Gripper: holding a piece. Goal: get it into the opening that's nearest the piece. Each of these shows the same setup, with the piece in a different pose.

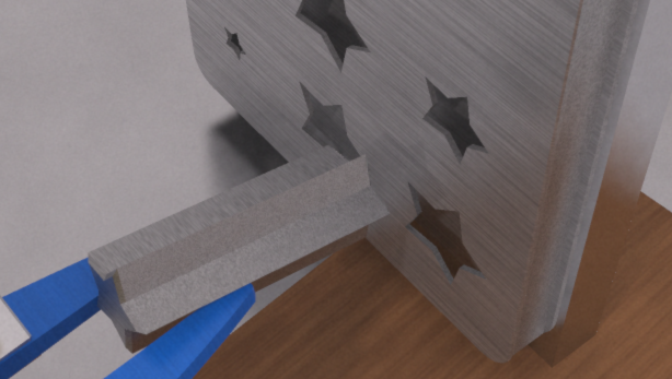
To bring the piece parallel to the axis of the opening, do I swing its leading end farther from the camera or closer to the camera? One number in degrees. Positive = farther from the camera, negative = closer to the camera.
-7
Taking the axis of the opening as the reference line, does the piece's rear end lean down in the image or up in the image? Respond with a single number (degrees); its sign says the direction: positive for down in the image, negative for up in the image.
-6
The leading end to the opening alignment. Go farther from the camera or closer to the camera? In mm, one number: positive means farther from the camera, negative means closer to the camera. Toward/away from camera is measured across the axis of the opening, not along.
-4.8
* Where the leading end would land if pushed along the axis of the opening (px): (446, 132)

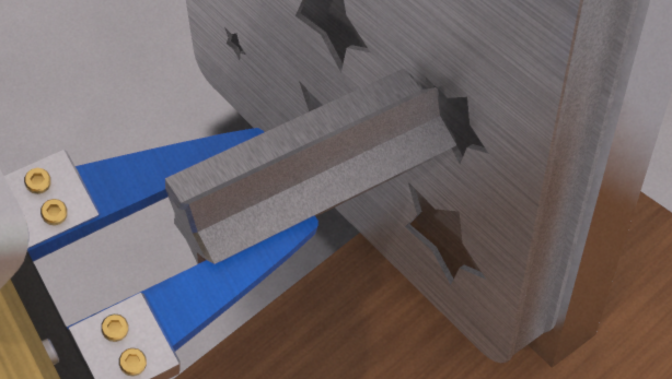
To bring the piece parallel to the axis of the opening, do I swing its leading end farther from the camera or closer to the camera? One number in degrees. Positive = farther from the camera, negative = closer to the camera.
4
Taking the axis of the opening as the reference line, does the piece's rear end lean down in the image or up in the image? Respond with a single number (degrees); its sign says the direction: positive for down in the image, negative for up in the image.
-6
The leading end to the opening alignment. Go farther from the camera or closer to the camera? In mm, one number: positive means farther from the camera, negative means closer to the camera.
-2.8
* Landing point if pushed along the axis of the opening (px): (436, 108)

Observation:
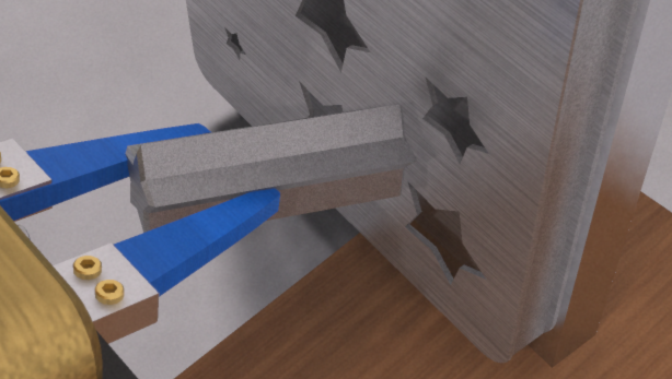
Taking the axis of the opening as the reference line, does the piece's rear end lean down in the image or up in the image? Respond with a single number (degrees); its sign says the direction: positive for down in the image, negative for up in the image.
-20
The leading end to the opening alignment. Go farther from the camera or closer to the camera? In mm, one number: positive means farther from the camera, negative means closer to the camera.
-12.9
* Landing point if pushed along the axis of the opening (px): (424, 128)

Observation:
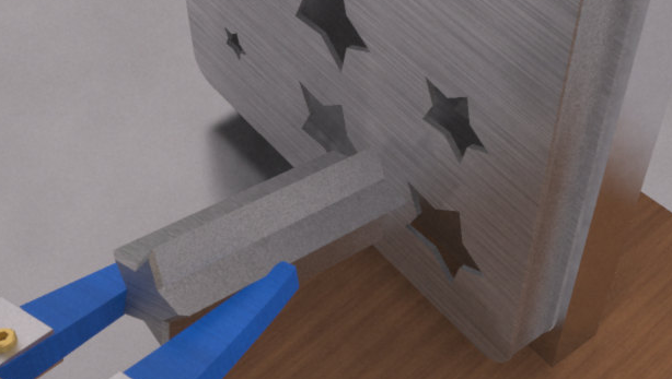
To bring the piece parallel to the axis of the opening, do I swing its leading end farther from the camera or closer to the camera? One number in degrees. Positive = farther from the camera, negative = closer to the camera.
-18
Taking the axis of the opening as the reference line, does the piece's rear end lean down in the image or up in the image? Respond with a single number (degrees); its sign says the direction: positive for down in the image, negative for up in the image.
-5
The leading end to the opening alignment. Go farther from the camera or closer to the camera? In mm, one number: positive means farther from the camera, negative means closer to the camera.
-0.6
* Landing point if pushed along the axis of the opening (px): (456, 132)

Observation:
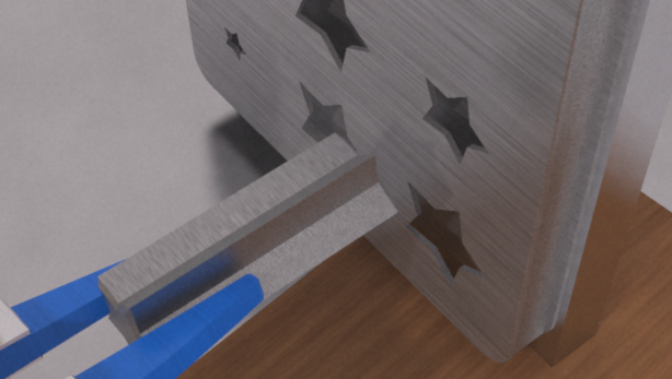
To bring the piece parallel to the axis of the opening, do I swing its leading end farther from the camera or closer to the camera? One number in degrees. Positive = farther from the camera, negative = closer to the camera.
0
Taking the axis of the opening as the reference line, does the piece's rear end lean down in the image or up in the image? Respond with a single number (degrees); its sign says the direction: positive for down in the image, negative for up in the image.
0
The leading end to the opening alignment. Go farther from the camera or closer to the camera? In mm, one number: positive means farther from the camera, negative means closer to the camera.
0.0
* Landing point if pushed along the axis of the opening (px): (452, 122)
